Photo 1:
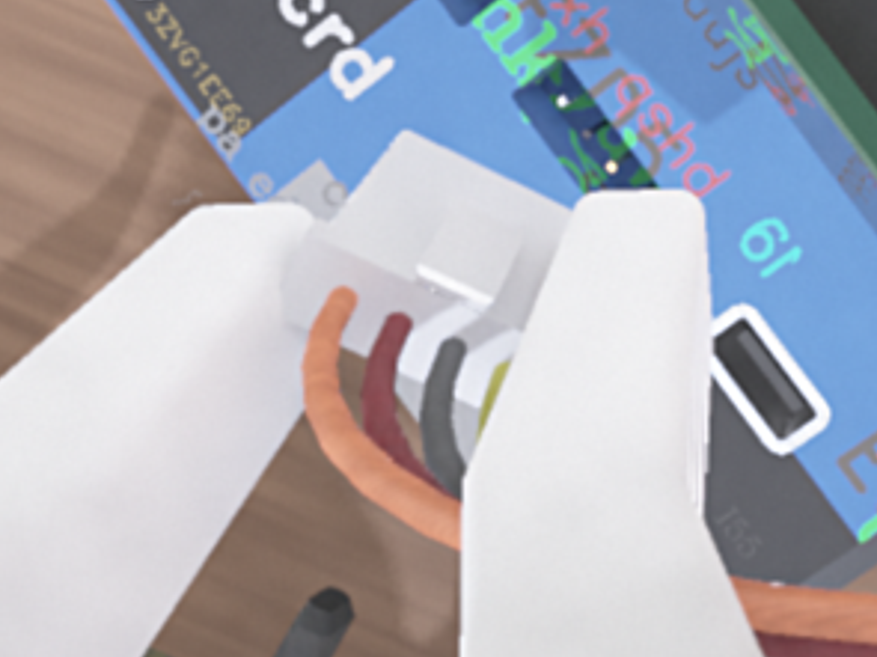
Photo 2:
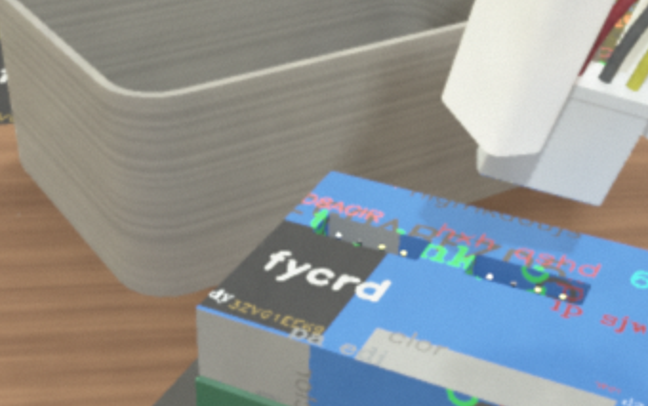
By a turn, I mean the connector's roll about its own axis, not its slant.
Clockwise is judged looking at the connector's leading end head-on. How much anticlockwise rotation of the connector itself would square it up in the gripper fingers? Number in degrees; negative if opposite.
-32

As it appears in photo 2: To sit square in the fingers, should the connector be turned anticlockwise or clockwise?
Anticlockwise
